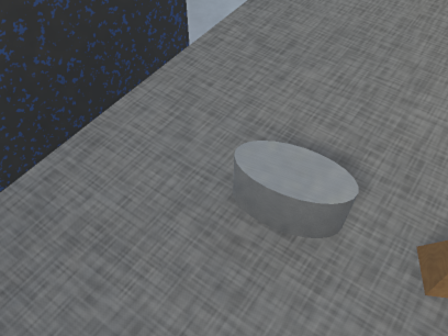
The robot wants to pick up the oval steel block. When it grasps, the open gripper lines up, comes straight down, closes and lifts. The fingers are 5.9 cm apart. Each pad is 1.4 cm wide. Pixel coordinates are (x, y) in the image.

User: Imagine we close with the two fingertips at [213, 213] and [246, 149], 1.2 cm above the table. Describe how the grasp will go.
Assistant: It slips out as the fingers close.
